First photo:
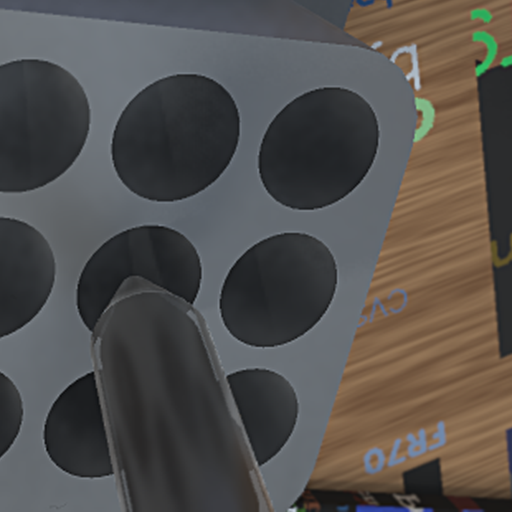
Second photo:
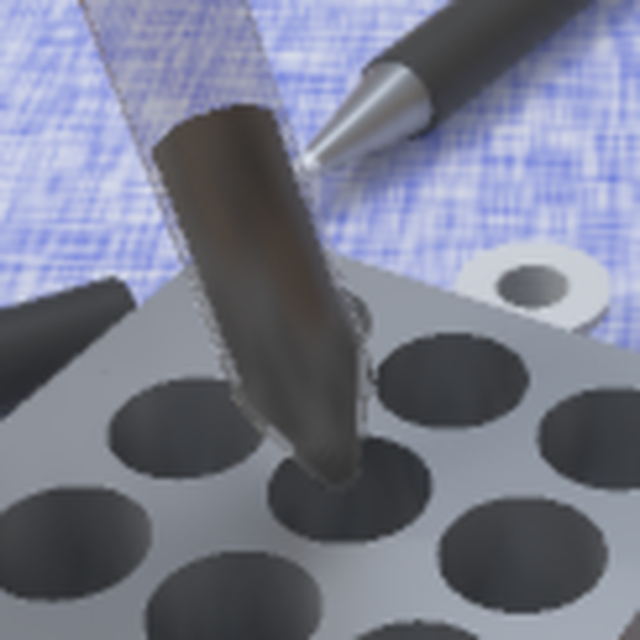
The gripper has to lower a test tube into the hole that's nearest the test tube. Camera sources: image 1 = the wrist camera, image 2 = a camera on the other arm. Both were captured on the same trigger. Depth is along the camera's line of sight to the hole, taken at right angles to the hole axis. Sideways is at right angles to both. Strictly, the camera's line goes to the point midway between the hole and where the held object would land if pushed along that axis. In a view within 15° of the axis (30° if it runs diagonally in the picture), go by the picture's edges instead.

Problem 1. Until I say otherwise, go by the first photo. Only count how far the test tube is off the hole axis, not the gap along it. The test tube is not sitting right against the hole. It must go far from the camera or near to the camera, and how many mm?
Far from the camera, by 1 mm.
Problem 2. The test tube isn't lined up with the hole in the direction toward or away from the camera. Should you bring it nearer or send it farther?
Farther
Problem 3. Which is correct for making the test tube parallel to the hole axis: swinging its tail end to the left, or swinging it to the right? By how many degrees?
11.7° right
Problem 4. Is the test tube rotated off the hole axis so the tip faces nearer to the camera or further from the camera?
further
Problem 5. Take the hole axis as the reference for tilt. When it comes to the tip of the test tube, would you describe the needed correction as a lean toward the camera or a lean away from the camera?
Toward
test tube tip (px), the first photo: (134, 288)
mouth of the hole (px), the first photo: (139, 285)
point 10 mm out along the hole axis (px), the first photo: (173, 328)
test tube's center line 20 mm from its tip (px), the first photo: (160, 384)
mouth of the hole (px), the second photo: (349, 488)
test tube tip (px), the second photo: (341, 480)
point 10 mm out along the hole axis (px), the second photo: (344, 412)
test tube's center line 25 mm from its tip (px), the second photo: (265, 276)
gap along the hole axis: 1 mm
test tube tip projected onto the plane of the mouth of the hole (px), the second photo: (341, 485)
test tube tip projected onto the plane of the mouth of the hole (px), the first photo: (132, 285)
